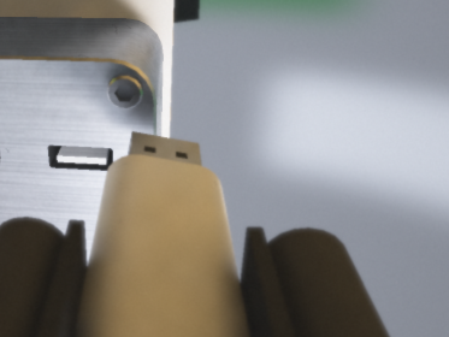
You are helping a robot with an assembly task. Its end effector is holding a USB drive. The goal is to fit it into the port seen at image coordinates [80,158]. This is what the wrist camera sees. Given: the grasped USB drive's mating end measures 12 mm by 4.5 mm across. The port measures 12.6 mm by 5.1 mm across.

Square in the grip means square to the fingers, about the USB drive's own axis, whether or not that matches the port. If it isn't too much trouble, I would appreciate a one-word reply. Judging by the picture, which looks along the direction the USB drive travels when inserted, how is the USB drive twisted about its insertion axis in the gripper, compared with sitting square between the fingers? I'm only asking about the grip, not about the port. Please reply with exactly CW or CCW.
CW

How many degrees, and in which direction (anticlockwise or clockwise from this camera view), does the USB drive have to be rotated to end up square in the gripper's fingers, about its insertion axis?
10°, anticlockwise

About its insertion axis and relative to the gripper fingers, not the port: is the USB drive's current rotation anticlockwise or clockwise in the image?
clockwise

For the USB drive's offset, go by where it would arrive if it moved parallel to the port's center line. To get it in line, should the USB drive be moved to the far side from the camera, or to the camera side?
To the far side from the camera, 8.6 mm.

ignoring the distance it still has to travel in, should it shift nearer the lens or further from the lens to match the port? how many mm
further from the lens, 8.6 mm

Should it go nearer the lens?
No

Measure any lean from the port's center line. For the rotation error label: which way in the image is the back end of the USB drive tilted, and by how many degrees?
Right, 2°

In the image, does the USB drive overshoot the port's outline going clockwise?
Yes.

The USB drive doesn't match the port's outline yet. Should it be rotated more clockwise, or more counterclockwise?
It should be rotated more counterclockwise.

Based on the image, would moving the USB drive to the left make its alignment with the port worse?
No
